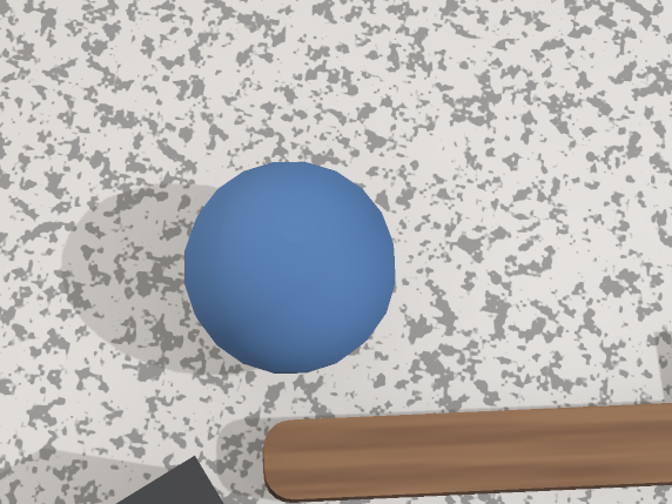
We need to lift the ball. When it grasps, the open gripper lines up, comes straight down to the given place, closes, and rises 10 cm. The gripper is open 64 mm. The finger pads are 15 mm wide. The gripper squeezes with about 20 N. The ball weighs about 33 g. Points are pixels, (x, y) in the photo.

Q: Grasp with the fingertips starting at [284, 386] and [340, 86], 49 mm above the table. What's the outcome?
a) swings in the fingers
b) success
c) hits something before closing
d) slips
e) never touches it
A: e
